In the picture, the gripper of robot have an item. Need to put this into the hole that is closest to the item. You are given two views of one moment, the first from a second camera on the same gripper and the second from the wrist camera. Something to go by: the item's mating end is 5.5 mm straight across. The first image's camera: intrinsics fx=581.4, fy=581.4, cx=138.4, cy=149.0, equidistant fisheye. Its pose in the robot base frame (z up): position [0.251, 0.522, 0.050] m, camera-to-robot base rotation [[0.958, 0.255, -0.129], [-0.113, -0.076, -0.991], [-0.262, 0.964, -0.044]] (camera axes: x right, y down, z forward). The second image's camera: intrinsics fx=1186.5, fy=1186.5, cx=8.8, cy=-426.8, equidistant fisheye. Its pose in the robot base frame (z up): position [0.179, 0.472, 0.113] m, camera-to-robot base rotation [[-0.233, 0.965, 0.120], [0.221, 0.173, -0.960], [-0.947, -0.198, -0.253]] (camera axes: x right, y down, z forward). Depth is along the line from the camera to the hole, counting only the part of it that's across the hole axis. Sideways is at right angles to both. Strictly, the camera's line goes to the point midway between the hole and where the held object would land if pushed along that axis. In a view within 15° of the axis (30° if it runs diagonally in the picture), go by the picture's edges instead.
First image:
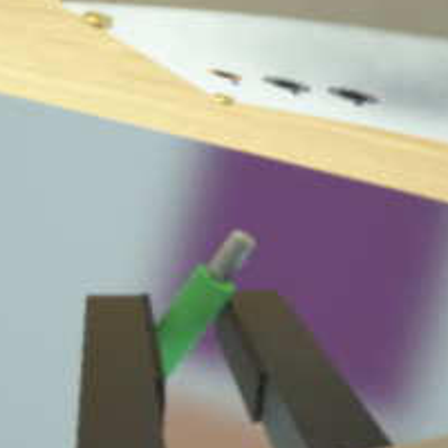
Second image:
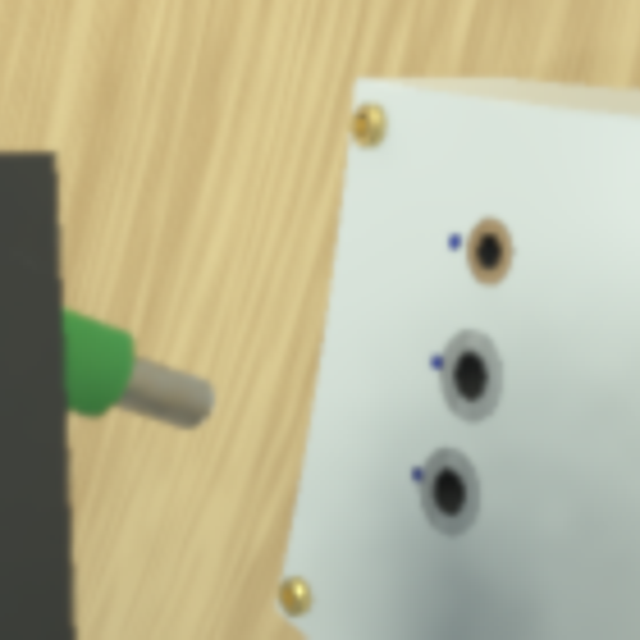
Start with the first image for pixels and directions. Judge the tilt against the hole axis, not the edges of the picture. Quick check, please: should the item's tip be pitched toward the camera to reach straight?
No

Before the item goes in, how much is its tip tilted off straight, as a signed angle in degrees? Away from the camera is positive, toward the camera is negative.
-10°

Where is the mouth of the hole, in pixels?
[286, 84]

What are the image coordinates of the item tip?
[245, 236]

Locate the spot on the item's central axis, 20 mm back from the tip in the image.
[193, 310]

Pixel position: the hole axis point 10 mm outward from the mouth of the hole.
[275, 130]

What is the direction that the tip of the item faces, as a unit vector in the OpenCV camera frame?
[0.52, -0.83, -0.19]

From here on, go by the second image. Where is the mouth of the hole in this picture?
[470, 375]

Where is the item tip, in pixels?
[202, 406]

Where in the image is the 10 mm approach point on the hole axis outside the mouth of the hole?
[396, 388]

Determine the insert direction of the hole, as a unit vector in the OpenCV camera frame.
[0.95, 0.20, 0.25]

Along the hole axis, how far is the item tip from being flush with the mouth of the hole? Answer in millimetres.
33 mm

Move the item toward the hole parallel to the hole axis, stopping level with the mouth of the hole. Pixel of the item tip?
[469, 370]

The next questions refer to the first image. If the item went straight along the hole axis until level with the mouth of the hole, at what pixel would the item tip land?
[284, 84]

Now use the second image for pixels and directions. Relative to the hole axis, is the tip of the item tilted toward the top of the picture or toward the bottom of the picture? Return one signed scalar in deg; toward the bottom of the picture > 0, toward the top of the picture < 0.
20

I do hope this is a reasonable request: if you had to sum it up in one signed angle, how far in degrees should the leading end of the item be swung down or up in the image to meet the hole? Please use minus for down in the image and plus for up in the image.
+20°
